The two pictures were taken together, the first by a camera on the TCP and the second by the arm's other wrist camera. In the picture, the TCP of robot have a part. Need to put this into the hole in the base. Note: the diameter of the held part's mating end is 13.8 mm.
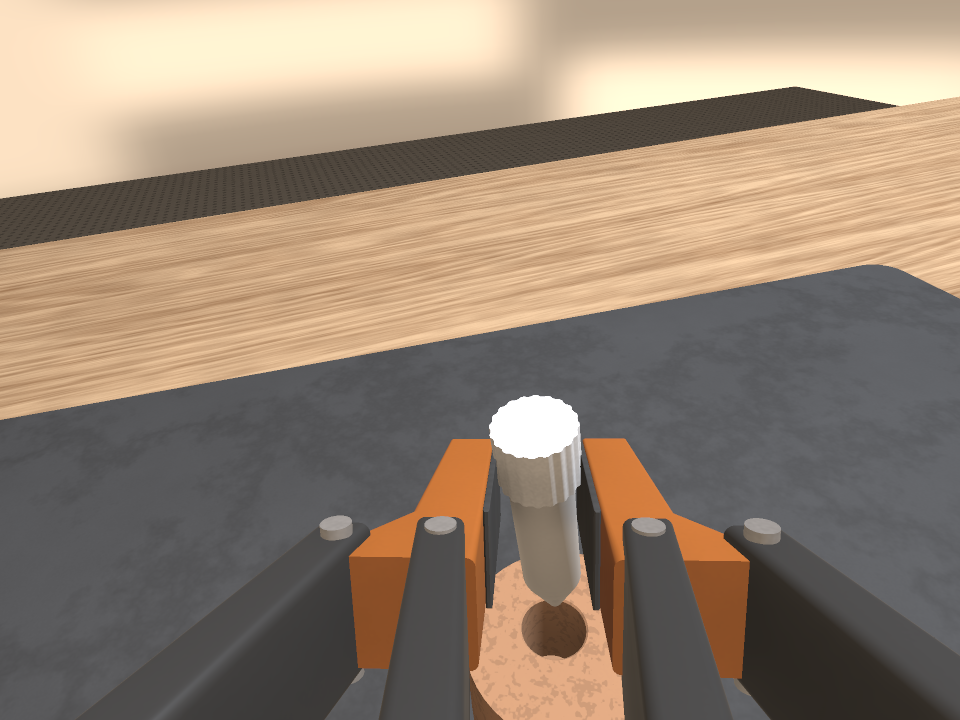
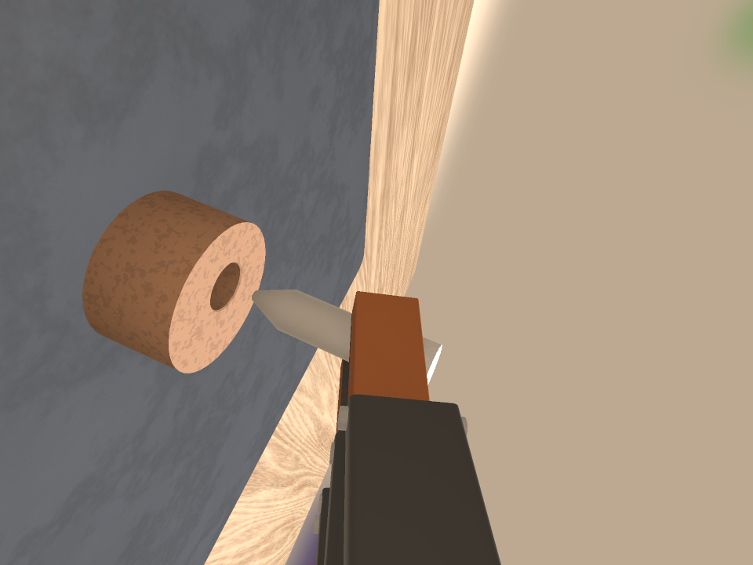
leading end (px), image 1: [555, 599]
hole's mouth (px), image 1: [553, 627]
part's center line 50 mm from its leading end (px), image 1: [538, 464]
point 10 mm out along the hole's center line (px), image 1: [554, 603]
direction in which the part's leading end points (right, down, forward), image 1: [0.14, 0.78, 0.60]
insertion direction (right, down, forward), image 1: [0.06, 0.83, 0.55]
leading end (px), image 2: [254, 295]
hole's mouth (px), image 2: [226, 286]
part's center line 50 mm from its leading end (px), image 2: [395, 357]
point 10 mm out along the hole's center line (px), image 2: [254, 298]
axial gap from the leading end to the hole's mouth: 9.4 mm
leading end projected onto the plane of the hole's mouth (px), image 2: [229, 284]
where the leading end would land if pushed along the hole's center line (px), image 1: [554, 622]
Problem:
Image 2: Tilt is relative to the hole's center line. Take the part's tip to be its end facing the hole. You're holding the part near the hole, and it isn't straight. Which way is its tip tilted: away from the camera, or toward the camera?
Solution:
away
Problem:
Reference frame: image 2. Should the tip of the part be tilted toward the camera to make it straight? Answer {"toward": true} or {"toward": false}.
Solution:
{"toward": true}
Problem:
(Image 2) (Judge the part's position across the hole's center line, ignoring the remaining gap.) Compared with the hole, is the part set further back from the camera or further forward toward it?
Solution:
Further back
